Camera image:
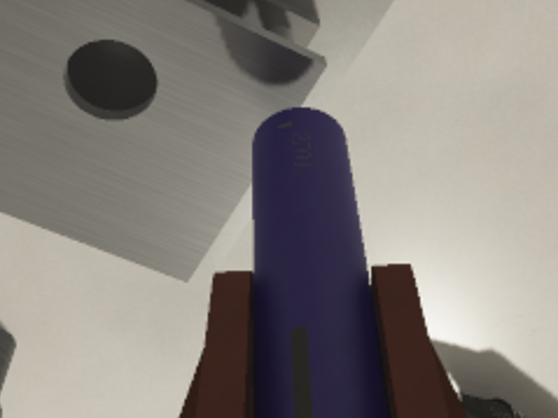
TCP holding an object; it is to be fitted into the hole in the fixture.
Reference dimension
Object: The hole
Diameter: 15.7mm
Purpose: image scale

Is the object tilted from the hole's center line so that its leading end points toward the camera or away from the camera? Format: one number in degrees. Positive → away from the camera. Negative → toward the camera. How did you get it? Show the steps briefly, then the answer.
Leading end at (299, 140)
30 mm back along its center line: (311, 283)
If it were straight, that would be at (310, 272)
The difference has a component of 11.2 px away from the camera
At about 5.8 px/mm, that's 11.2 / 5.8 = 1.9 mm
Its tail end leans asin(1.9 / 30) = 4° that way, so its leading end points toward the camera
Final answer: -4
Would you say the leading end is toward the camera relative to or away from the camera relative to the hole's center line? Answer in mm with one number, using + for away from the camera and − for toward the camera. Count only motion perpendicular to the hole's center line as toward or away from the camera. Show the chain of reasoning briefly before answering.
Leading end at (299, 140), hole at (110, 81)
Gap along the axis ≈ 7.9 mm
Pushed straight in, it lands at (296, 114)
Its miss has a component of 13.6 px away from the camera
Scale that way ≈ 5.02 px/mm
Offset = 13.6 / 5.02 = 2.7 mm
Final answer: 2.7
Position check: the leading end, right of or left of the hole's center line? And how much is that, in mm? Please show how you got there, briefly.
Leading end at (299, 140), hole at (110, 81)
Gap along the axis ≈ 7.9 mm
Pushed straight in, it lands at (296, 114)
Its miss has a component of 188.8 px right
Scale that way ≈ 5.89 px/mm
Offset = 188.8 / 5.89 = 32.1 mm
Final answer: 32.1 mm right
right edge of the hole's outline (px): (157, 86)
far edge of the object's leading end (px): (293, 170)
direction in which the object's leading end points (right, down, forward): [-0.01, -0.53, 0.85]
